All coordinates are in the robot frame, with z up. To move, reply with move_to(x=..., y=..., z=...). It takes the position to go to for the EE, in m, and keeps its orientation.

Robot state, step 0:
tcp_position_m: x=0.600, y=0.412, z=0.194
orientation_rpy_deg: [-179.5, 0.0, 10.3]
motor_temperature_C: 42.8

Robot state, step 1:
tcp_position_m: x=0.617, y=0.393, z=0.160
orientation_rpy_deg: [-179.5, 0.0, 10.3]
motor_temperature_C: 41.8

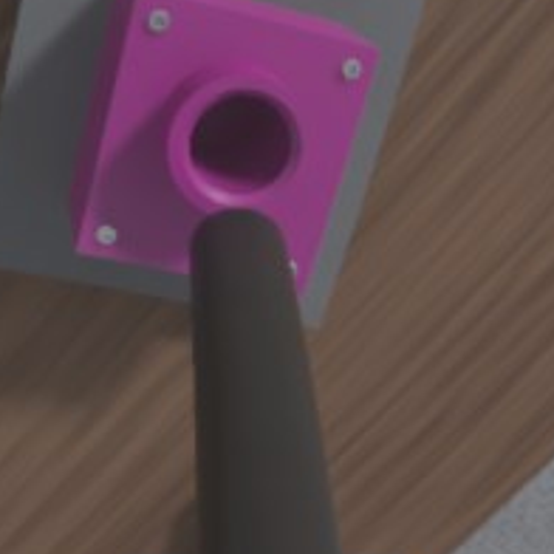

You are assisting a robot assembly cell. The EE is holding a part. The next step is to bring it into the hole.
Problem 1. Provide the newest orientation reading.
[-179.5, 0.0, 10.3]

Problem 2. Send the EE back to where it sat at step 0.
move_to(x=0.600, y=0.412, z=0.194)
